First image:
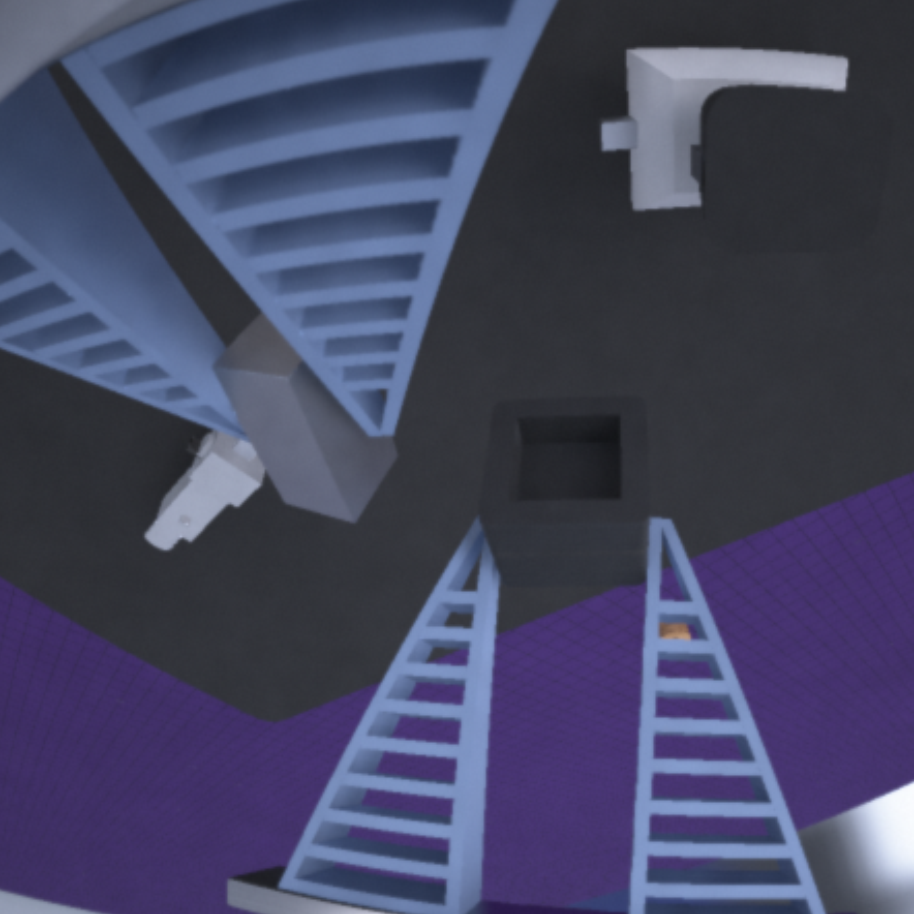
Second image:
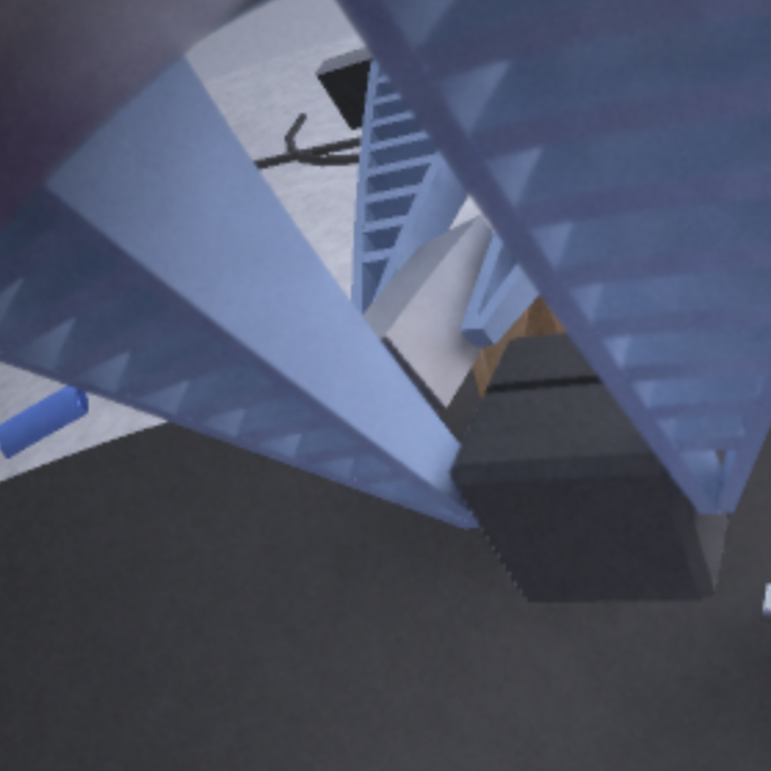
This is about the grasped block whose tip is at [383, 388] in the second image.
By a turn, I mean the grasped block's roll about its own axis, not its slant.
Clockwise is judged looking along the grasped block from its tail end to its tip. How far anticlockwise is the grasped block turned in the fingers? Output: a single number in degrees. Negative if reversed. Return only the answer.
-18
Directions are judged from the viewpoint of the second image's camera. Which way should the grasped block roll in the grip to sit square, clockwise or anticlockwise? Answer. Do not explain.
Clockwise
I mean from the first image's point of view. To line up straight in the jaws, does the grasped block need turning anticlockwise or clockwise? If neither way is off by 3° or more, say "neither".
Anticlockwise
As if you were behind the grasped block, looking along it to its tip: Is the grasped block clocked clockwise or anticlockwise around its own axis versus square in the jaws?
Clockwise
